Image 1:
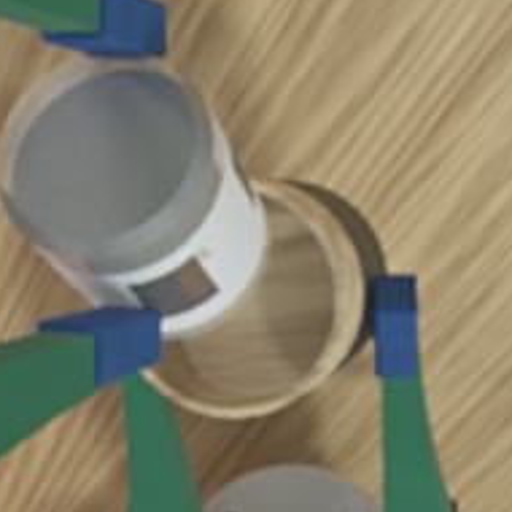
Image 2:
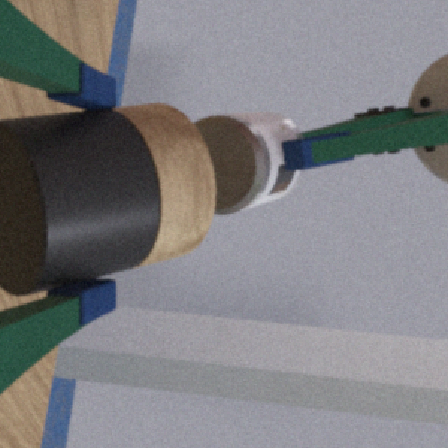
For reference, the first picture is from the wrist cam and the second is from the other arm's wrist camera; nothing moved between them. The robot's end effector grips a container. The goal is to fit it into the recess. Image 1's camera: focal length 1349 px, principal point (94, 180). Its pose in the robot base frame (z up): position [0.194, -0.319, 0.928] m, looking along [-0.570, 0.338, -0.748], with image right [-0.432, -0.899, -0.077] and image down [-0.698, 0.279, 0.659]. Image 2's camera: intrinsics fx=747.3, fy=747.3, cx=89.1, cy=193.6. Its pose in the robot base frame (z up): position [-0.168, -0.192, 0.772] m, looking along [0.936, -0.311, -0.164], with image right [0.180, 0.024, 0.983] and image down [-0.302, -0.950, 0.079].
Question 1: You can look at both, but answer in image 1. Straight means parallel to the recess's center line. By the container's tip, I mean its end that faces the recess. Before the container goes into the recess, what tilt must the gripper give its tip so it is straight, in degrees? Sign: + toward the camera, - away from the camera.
+6°
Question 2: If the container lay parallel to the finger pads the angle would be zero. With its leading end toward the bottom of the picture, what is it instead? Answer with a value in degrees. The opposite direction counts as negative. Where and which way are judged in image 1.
+22
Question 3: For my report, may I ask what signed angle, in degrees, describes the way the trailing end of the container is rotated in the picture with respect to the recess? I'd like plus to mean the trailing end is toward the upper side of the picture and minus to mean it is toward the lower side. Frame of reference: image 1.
+21°
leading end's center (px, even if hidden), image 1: (176, 249)
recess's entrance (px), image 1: (225, 297)
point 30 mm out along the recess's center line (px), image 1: (176, 311)
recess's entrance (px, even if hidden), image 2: (163, 180)
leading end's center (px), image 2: (215, 166)
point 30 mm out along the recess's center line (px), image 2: (241, 166)
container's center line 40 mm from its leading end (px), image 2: (265, 155)
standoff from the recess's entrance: 2.83 cm
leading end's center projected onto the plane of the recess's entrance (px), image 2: (142, 179)
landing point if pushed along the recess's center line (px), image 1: (222, 242)
